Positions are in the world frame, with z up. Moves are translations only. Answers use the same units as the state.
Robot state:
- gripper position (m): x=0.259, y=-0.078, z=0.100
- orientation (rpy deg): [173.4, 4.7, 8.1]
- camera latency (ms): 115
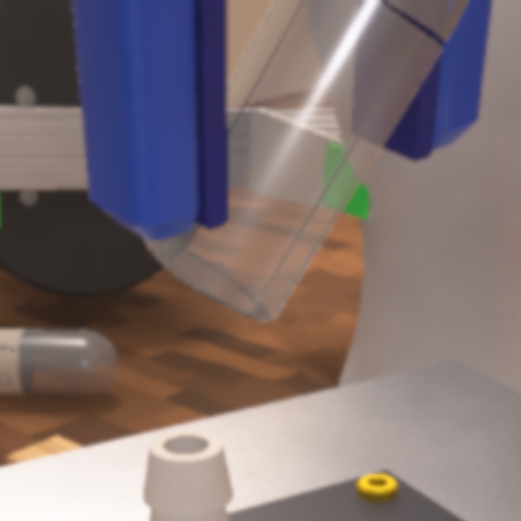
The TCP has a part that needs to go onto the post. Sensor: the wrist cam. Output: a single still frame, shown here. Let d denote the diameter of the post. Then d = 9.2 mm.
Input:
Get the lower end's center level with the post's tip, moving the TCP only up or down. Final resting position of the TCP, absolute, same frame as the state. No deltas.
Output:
x=0.259, y=-0.078, z=0.083
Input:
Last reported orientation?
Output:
[173.4, 4.7, 8.1]
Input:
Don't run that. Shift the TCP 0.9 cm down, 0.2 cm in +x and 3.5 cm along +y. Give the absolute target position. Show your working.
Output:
Now at x=0.259, y=-0.078, z=0.100
Move by x=0.002, y=0.035, z=-0.009
x: 0.259 + 0.002 = 0.261
y: -0.078 + 0.035 = -0.043
z: 0.100 - 0.009 = 0.091
Final answer: x=0.261, y=-0.043, z=0.091
